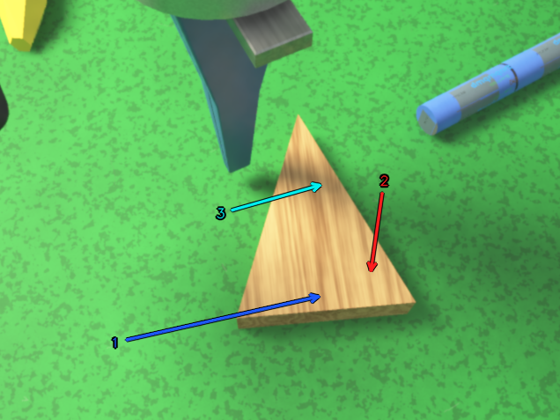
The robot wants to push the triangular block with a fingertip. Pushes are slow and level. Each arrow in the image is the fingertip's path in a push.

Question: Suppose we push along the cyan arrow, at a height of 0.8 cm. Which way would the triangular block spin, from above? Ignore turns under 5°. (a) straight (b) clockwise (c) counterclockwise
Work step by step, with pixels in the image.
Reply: The push goes from (232, 210) to (319, 185).
In the image, it goes mostly right.
The center of mass is at (314, 245).
The push's line passes above the center of mass.
Pushing right, above the center of mass, turns it clockwise.
Answer: b
